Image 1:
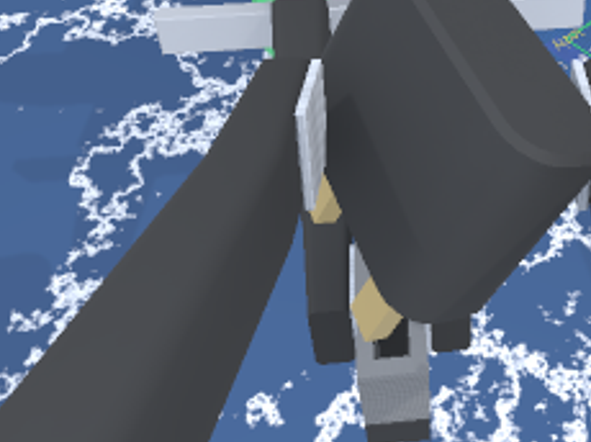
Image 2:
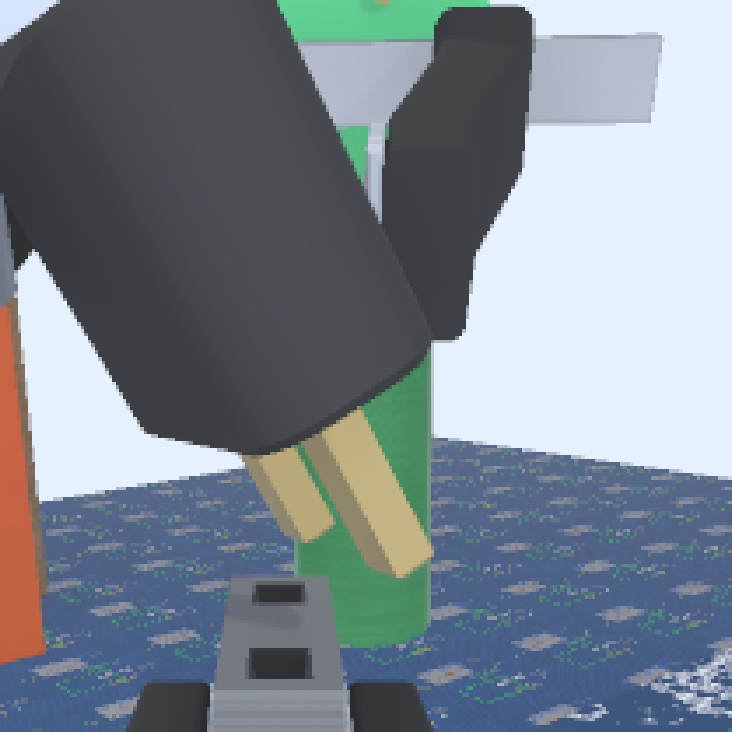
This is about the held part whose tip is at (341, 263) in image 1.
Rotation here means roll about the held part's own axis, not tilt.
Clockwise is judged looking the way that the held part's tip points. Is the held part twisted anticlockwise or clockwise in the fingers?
anticlockwise
